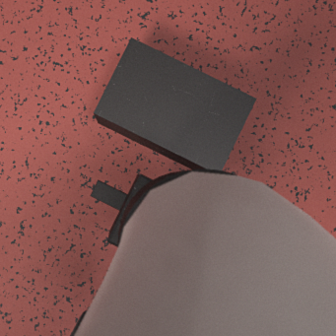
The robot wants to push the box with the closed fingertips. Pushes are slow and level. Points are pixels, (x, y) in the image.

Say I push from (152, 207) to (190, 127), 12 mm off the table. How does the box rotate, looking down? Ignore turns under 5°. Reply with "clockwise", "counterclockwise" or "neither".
counterclockwise
